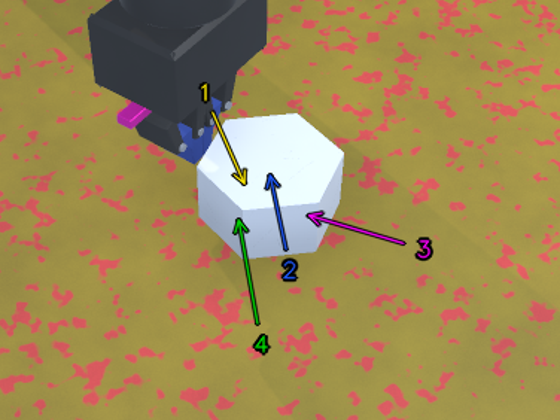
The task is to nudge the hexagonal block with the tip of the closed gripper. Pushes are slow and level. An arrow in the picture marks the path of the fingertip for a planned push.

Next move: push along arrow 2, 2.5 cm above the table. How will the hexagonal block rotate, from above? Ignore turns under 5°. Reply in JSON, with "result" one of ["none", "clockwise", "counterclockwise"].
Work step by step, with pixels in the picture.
The push goes from [286, 249] to [270, 175].
In the picture, it goes mostly up.
The center of mass is at [270, 185]. Projected to the push's height, it's at [270, 177].
The push's line passes through the center of mass.
Pushing up, through the center of mass, slides it with almost no turn.
Answer: {"result": "none"}
